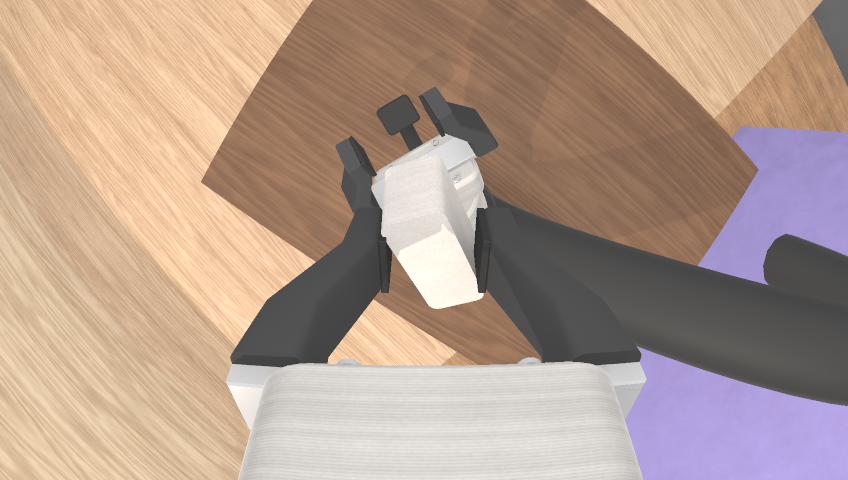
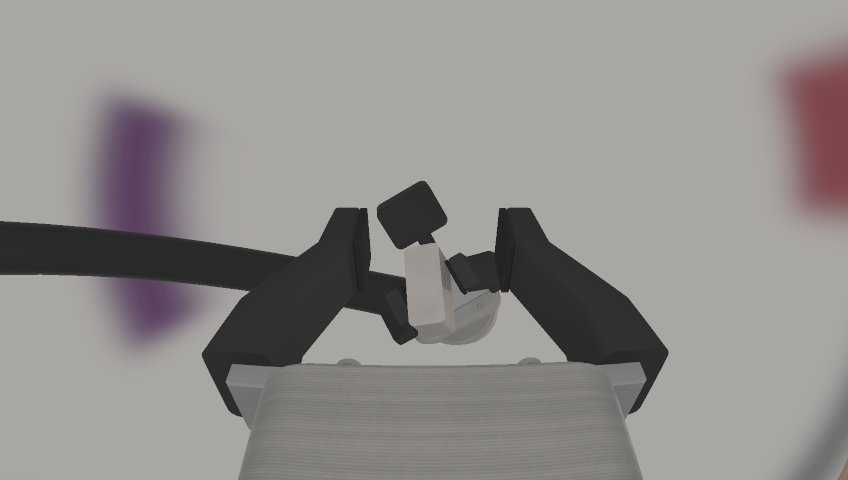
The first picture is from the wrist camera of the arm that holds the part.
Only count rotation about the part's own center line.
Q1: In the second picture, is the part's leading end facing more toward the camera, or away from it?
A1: toward

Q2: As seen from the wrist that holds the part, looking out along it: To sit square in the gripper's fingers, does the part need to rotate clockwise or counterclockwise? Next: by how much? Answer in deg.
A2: clockwise, 21 deg
